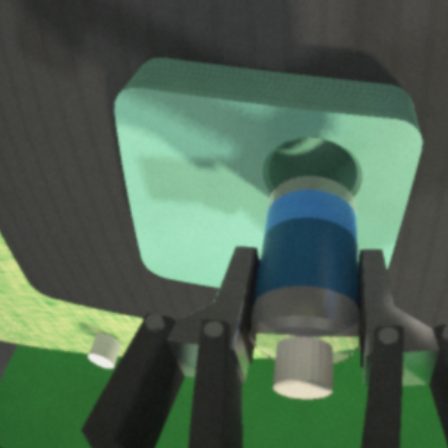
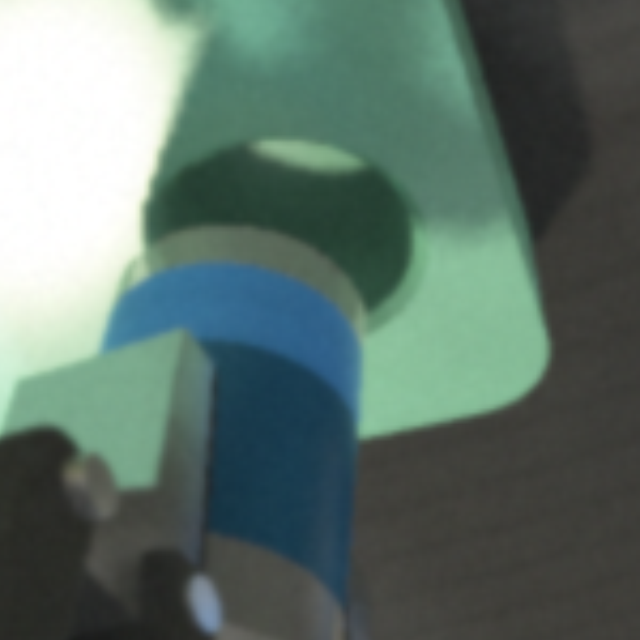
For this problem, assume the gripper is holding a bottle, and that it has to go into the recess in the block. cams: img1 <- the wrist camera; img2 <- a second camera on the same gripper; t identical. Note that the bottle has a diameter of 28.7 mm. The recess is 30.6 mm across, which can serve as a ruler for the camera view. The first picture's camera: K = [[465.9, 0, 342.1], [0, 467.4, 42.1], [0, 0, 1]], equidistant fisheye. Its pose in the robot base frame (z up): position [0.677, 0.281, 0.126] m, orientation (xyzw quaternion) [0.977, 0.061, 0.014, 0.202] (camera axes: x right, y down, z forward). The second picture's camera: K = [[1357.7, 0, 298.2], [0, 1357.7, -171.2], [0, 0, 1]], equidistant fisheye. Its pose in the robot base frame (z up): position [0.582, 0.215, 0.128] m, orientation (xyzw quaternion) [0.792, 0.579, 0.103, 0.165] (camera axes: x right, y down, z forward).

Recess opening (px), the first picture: [312, 177]
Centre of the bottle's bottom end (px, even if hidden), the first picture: [312, 203]
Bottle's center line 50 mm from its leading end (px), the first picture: [305, 336]
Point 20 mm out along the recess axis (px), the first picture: [309, 218]
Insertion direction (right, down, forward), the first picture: [0.00, -0.40, 0.92]
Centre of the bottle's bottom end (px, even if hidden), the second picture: [240, 307]
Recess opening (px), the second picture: [285, 252]
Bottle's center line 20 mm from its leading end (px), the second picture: [218, 436]
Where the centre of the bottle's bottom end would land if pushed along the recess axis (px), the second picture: [244, 267]
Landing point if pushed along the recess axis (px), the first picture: [313, 189]

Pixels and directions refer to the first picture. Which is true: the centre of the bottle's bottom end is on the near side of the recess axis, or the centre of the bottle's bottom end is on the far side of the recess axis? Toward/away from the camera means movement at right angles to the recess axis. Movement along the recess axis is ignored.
Far side

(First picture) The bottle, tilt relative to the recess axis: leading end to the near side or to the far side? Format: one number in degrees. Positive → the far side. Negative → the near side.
-3.5

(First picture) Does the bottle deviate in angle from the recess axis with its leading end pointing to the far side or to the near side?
Near side

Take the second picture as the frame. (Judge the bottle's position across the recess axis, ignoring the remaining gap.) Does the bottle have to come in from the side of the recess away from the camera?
Yes

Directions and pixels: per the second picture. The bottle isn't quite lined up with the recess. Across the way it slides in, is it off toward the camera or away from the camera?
away
